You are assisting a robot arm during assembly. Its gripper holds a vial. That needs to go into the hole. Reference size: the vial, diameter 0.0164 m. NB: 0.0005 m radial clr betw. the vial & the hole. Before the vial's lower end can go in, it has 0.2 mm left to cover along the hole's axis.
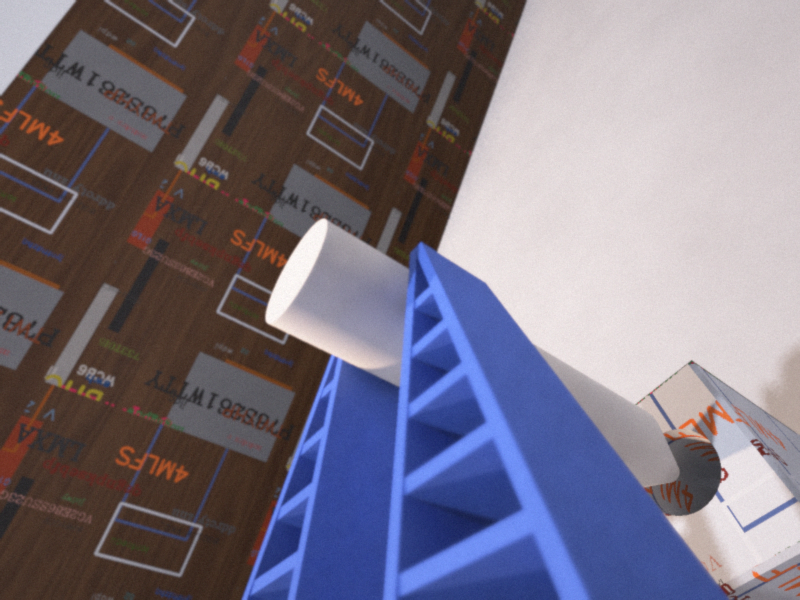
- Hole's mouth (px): (677, 470)
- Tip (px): (669, 472)
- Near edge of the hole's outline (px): (716, 492)
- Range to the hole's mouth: 12.4 cm
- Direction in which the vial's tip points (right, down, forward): [0.80, 0.45, 0.39]
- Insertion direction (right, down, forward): [0.80, 0.45, 0.39]
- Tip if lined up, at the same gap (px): (676, 470)
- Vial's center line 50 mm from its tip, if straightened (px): (487, 374)
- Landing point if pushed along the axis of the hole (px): (670, 472)
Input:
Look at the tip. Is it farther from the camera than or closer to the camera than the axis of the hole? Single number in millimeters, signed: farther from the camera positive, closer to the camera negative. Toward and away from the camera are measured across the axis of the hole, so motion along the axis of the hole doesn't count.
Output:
1.1
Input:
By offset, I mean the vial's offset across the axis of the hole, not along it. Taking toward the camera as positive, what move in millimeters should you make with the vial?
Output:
1.1 mm
